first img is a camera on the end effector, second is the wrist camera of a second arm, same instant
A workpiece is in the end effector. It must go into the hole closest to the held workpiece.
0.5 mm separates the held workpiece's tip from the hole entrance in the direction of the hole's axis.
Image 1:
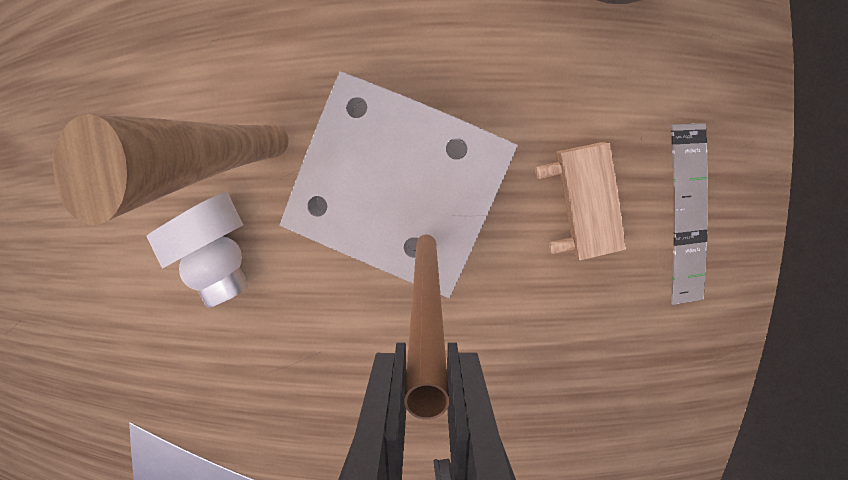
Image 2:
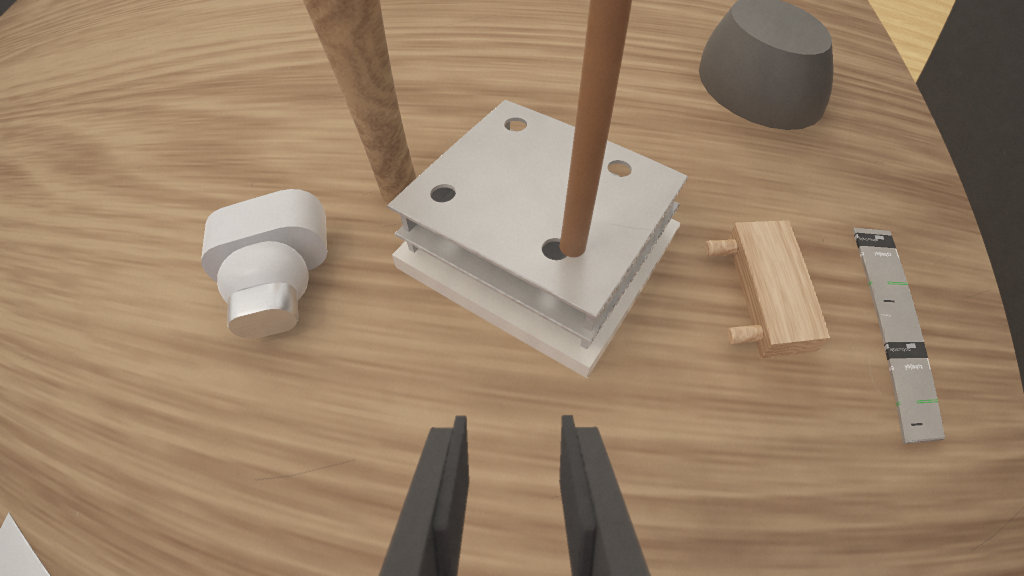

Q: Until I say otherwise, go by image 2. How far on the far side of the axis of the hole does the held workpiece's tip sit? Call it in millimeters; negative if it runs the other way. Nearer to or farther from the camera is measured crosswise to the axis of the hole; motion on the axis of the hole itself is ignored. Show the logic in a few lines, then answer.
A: Tip at (572, 246), hole at (555, 248)
Gap along the axis ≈ 0.5 mm
Pushed straight in, it lands at (572, 247)
Its miss has a component of 3.4 px farther from the camera
Scale that way ≈ 2.22 px/mm
Offset = 3.4 / 2.22 = 1.5 mm
=> 1.5

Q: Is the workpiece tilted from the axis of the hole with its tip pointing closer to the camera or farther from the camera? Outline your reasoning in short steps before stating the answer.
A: If it were straight, the workpiece would be seen about 39° from end-on
It's seen about 36° from end-on
Its rear end leans 39 - 36 = 3° closer to the camera, so its tip points farther from the camera
=> Farther

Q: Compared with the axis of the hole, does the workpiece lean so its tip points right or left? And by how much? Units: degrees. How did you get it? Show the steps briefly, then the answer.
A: Tip at (572, 246)
50 mm back along its center line: (589, 143)
If it were straight, that would be at (585, 135)
The difference has a component of 4.7 px right
At about 3.57 px/mm, that's 4.7 / 3.57 = 1.3 mm
Its rear end leans asin(1.3 / 50) = 1° that way, so its tip points left
=> Left, 1 degree
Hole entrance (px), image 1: (414, 247)
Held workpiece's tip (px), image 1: (426, 244)
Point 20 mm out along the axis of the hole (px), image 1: (411, 256)
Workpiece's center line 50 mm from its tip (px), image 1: (426, 278)
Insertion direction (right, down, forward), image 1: [0.03, -0.17, 0.99]
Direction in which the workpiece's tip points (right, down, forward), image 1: [0.00, -0.23, 0.97]
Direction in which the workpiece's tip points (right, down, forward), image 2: [-0.01, 0.51, 0.86]
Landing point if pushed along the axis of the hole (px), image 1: (426, 243)

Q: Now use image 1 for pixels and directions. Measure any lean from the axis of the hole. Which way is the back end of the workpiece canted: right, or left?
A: It's canted right.
